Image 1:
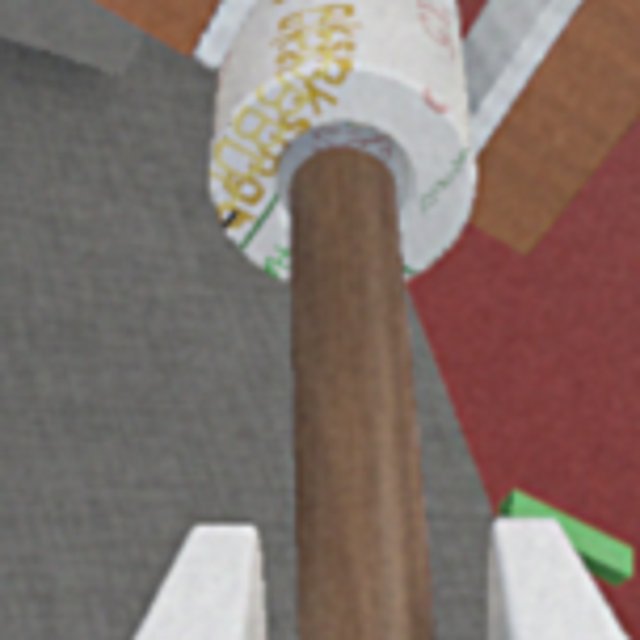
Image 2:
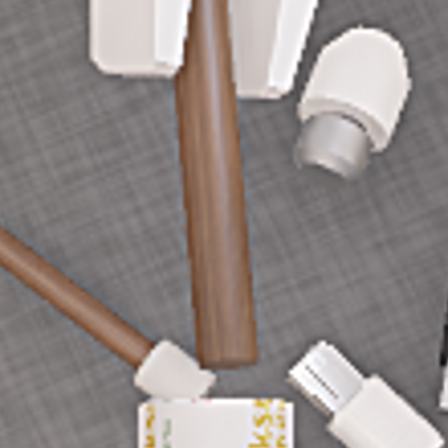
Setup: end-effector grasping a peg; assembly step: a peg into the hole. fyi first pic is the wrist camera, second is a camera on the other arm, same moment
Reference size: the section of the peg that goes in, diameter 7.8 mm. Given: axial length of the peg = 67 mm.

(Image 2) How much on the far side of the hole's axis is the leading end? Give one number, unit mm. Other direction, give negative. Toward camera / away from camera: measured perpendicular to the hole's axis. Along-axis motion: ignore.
-2.2
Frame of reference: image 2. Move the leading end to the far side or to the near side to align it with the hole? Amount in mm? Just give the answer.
Far side, 2.2 mm
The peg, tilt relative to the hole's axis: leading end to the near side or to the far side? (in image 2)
Near side
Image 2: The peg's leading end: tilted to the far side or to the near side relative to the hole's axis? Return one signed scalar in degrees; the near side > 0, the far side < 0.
4
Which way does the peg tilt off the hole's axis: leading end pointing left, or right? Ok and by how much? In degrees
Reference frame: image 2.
Right, 5 deg
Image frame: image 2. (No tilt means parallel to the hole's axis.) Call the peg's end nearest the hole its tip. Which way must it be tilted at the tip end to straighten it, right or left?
left
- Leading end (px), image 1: x=342, y=192
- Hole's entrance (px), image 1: x=343, y=187
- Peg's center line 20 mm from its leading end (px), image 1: x=353, y=400
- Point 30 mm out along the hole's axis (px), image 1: x=346, y=465
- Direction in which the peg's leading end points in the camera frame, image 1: [-0.04, -0.82, 0.57]
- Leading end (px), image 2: x=228, y=364
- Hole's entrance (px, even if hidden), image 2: x=216, y=404
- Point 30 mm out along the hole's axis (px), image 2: x=216, y=163
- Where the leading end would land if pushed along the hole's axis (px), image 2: x=228, y=402
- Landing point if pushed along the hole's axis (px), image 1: x=341, y=155
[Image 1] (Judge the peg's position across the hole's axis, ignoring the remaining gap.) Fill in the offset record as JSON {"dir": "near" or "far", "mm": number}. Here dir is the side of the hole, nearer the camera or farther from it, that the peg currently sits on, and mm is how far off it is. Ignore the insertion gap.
{"dir": "near", "mm": 2.7}
